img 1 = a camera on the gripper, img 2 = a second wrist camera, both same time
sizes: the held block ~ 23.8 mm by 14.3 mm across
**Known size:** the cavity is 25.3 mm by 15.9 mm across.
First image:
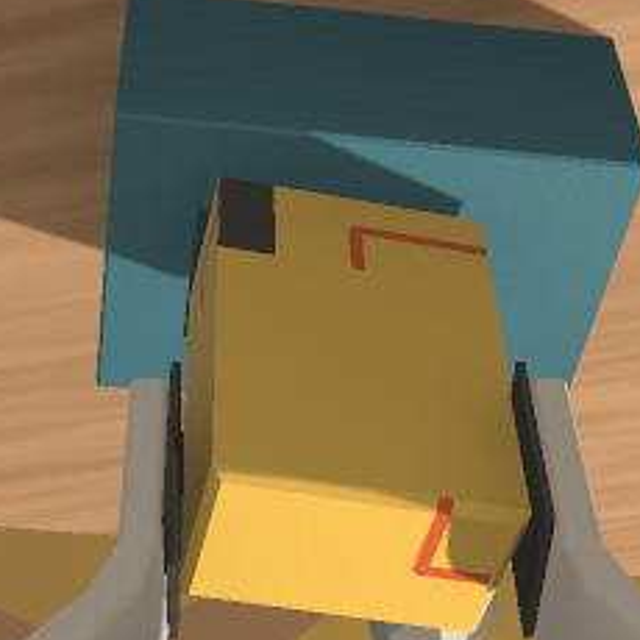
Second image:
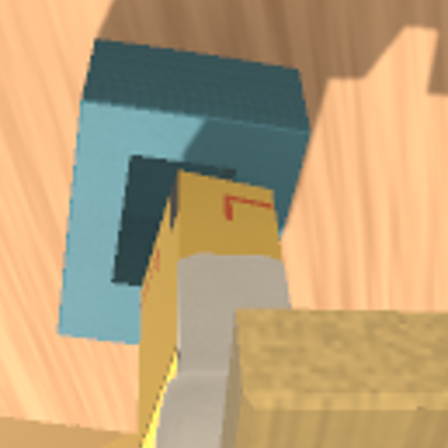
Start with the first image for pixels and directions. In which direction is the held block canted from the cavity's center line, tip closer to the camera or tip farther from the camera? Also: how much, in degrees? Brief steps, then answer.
If it were straight, the held block would be seen about 40° from end-on
It's seen about 39° from end-on
Its back end leans 40 - 39 = 1° closer to the camera, so its tip points farther from the camera
Final answer: 1° farther

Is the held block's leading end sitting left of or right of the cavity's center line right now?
Right

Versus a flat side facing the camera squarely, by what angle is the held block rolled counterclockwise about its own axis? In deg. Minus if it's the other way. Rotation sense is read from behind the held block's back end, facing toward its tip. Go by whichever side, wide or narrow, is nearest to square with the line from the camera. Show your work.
Across its tip, its midline runs from (213, 235) to (447, 275)
Square to the camera, that would run from (211, 263) to (453, 247)
So it's rolled about 17° clockwise
Final answer: -17

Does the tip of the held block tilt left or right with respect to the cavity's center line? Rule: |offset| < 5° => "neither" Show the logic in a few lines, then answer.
Tip at (331, 255)
30 mm back along its center line: (347, 498)
If it were straight, that would be at (344, 506)
The difference has a component of 2.6 px right
At about 13.0 px/mm, that's 2.6 / 13.0 = 0.2 mm
Its back end leans asin(0.2 / 30) = 0° that way
Final answer: neither

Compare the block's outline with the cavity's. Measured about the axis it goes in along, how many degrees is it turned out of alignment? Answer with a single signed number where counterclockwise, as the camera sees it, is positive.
-5 degrees

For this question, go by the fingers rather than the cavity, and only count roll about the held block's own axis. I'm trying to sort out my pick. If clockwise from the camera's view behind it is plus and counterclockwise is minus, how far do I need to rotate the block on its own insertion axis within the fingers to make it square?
-12°

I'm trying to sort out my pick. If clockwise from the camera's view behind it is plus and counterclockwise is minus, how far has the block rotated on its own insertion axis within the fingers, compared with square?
12°

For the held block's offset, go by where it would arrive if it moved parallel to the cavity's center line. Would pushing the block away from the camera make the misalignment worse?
No

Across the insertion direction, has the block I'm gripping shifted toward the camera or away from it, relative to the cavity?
It has shifted toward the camera.
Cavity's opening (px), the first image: (324, 287)
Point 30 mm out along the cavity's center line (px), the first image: (335, 535)
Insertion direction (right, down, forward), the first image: [0.00, -0.68, 0.73]
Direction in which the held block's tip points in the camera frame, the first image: [0.00, -0.66, 0.75]
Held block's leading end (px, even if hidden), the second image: (203, 238)
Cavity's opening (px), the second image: (170, 228)
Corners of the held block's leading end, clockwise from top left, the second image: (181, 172), (263, 189), (223, 296), (147, 283)
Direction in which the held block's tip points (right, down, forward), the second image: [0.00, -0.66, 0.75]
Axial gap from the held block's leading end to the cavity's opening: 1.4 mm
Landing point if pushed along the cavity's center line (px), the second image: (203, 232)
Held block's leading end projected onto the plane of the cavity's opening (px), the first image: (331, 245)
